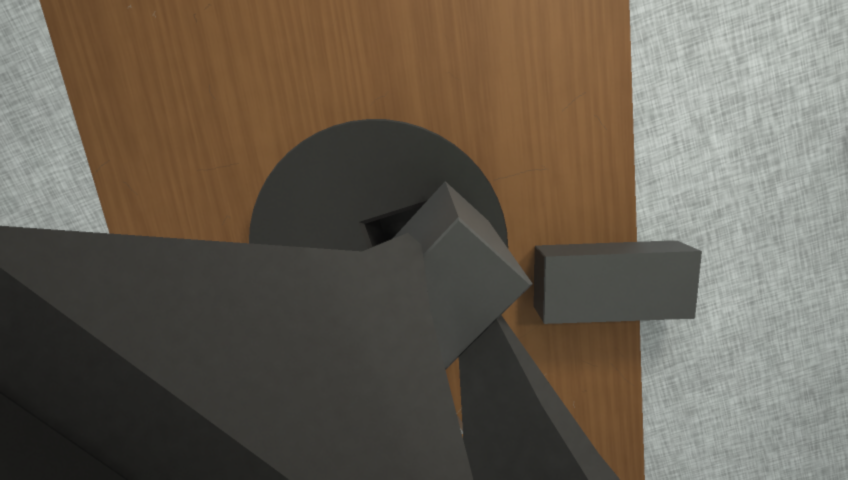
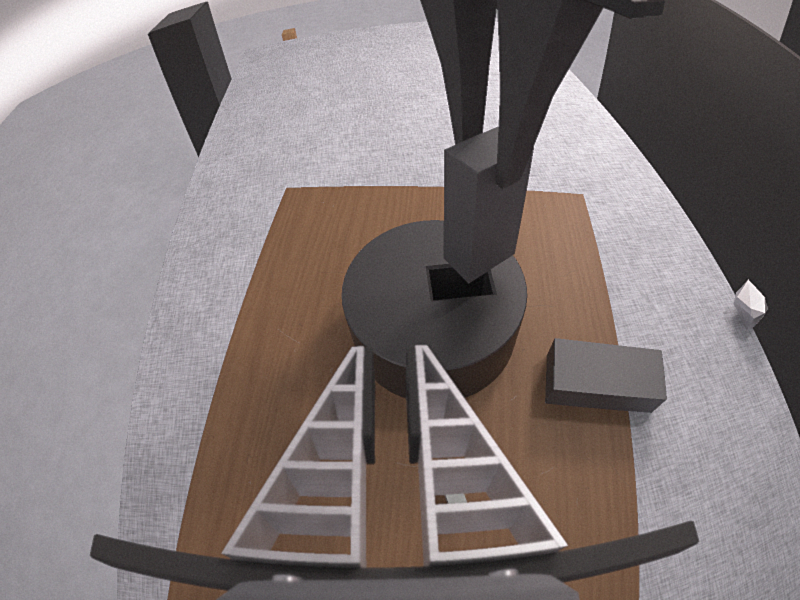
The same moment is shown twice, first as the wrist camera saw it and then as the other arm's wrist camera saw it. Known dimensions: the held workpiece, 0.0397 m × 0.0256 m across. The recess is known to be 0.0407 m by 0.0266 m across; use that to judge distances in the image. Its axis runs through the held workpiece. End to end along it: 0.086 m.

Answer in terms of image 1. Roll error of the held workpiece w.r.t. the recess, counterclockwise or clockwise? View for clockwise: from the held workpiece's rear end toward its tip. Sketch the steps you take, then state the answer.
Across its tip, its midline runs from [406, 265] to [465, 202]
Matched to the recess, that would run from [393, 247] to [478, 221]
So it's rolled about 30° counterclockwise
Final answer: counterclockwise

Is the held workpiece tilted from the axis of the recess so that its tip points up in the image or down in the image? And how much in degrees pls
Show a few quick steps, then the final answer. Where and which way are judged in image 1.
Tip at [435, 234]
50 mm back along its center line: [438, 267]
If it were straight, that would be at [438, 267]
The difference has a component of 0.0 px up in the image
At about 2.9 px/mm, that's 0.0 / 2.9 = 0.0 mm
Its rear end leans asin(0.0 / 50) = 0° that way
Final answer: 0 degrees

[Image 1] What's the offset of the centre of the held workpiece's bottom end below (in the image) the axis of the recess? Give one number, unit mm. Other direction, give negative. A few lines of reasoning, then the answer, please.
Tip at [435, 234], recess at [412, 237]
Gap along the axis ≈ 19.7 mm
Pushed straight in, it lands at [434, 225]
Its miss has a component of 12.4 px up in the image
Scale that way ≈ 2.03 px/mm
Offset = 12.4 / 2.03 = 6.1 mm
Final answer: -6.1

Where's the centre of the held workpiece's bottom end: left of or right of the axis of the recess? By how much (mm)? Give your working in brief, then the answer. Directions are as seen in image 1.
Tip at [435, 234], recess at [412, 237]
Gap along the axis ≈ 19.7 mm
Pushed straight in, it lands at [434, 225]
Its miss has a component of 22.3 px right
Scale that way ≈ 2.08 px/mm
Offset = 22.3 / 2.08 = 10.7 mm
Final answer: 10.7 mm right
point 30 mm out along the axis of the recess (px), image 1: [410, 253]
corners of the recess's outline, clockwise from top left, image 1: [363, 224], [444, 199], [460, 251], [381, 275]
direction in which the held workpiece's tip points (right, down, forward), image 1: [0.01, -0.23, 0.97]
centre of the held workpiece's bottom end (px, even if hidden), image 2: [479, 256]
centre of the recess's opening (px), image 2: [460, 280]
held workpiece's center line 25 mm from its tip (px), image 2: [482, 229]
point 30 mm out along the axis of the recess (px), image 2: [462, 250]
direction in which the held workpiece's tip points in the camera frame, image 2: [0.07, 0.57, 0.82]
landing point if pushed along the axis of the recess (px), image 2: [477, 275]

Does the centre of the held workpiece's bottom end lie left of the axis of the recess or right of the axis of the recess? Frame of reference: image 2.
right

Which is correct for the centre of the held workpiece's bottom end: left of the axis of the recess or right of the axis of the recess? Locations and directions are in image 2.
right
